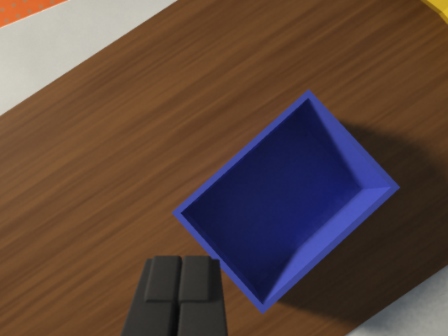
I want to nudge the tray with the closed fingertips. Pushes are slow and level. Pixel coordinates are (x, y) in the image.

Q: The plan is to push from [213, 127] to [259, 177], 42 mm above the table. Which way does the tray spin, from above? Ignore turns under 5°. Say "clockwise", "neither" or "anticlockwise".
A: neither
